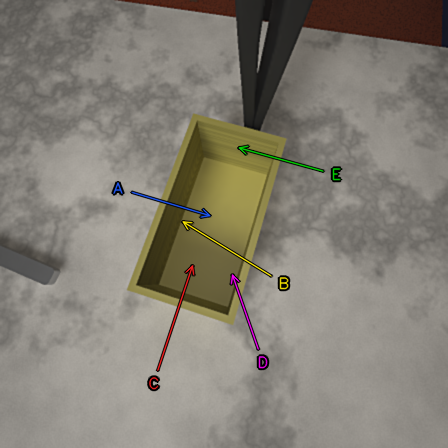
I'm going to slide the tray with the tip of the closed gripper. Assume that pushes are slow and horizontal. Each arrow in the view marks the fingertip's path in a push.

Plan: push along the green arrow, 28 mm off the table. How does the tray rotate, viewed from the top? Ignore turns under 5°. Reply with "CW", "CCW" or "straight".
CCW
